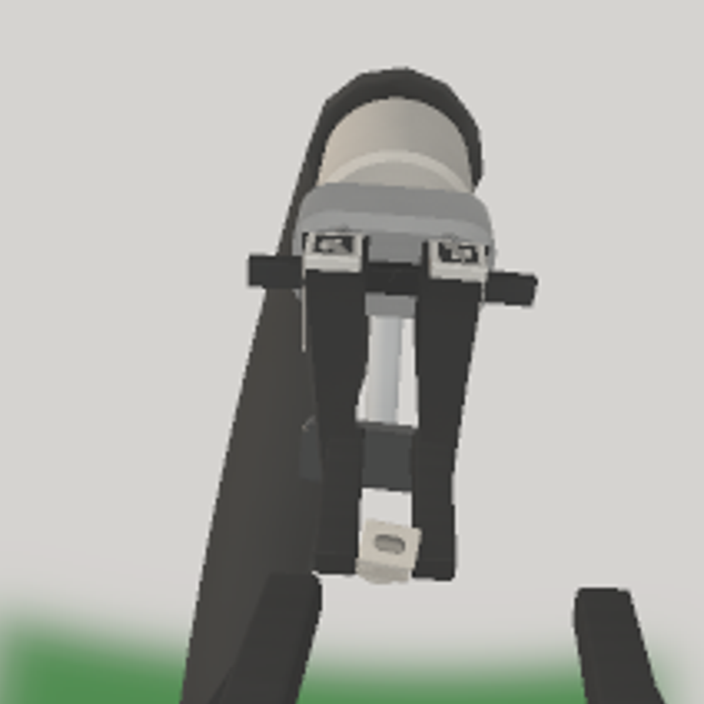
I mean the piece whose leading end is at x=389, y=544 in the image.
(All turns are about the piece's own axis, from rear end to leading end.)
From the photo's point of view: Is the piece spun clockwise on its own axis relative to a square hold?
yes
